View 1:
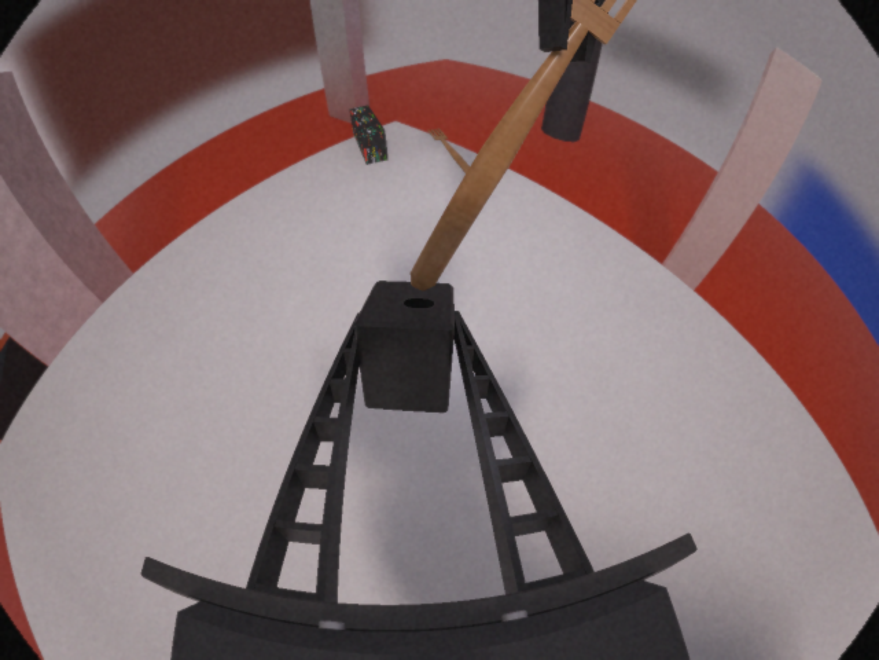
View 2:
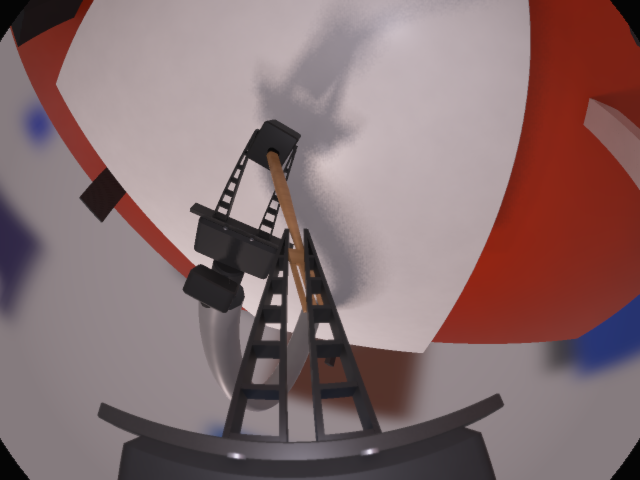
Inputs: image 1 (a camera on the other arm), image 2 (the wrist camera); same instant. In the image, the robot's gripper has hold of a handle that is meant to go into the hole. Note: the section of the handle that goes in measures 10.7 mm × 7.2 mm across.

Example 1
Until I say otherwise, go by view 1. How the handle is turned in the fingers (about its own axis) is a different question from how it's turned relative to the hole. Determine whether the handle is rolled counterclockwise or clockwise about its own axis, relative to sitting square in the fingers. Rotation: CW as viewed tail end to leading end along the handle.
Clockwise
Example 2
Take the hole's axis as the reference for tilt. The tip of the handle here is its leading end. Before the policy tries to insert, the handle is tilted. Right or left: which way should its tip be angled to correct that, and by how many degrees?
Right, 25 degrees
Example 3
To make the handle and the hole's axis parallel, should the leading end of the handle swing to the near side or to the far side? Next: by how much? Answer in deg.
11 degrees to the near side
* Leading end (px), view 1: (418, 286)
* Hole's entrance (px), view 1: (418, 303)
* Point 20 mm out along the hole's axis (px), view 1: (419, 254)
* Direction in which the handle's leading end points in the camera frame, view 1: [-0.46, 0.67, 0.58]
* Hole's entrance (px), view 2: (273, 152)
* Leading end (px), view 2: (271, 153)
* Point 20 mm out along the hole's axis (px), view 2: (269, 156)
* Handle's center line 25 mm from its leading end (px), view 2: (276, 168)
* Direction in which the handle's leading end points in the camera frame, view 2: [-0.29, -0.76, 0.58]
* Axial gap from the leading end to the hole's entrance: 7 mm
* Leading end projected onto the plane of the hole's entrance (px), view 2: (273, 152)
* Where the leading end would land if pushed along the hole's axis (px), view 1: (418, 302)
